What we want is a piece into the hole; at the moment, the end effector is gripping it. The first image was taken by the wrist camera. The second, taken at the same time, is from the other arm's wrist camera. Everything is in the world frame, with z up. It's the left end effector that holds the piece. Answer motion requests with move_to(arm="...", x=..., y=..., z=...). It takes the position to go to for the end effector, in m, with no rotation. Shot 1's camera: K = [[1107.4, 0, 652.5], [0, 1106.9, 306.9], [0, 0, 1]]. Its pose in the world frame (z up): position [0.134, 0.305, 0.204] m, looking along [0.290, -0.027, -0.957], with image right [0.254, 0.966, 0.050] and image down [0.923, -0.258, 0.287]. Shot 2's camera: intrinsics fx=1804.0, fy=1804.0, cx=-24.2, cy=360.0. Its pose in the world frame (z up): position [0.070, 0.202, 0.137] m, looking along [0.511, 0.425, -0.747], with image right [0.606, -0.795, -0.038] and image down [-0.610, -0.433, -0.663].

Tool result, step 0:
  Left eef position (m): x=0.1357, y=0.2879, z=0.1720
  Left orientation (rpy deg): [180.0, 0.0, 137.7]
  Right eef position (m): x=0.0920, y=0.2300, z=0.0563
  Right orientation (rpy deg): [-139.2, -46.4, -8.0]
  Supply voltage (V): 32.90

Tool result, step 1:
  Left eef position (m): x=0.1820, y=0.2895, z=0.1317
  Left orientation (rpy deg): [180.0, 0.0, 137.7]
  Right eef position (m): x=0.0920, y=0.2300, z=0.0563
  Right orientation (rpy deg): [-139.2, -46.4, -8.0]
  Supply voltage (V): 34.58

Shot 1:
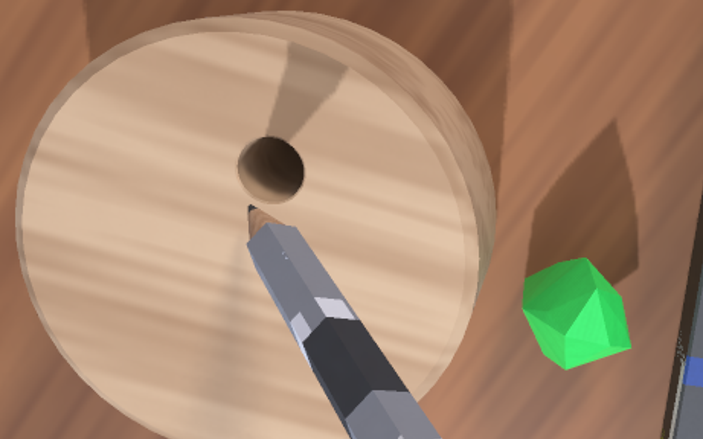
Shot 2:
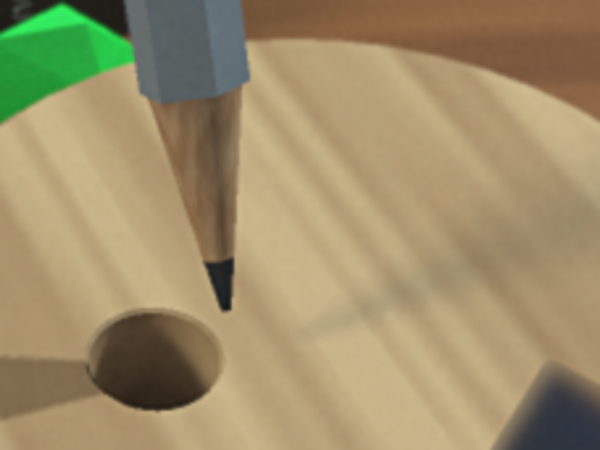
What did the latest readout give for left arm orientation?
[180.0, 0.0, 137.7]
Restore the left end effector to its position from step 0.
move_to(arm="left", x=0.1357, y=0.2879, z=0.1720)
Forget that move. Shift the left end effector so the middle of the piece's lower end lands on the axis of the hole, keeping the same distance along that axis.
move_to(arm="left", x=0.1779, y=0.2930, z=0.1317)
